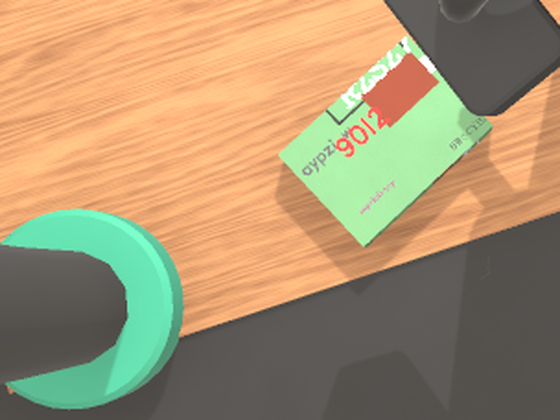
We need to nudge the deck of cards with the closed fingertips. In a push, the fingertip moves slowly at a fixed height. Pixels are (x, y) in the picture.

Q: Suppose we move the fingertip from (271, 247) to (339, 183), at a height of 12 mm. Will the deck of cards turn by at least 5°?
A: No
